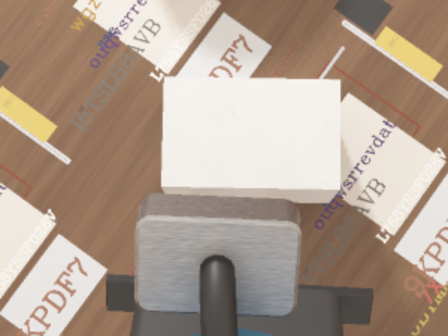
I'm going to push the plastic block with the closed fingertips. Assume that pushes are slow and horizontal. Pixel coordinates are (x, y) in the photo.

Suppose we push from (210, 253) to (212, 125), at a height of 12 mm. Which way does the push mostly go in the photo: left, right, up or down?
up

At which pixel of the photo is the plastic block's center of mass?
(250, 143)

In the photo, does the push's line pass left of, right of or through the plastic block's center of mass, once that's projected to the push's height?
Left of it

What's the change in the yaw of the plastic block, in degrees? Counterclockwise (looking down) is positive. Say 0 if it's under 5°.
-37
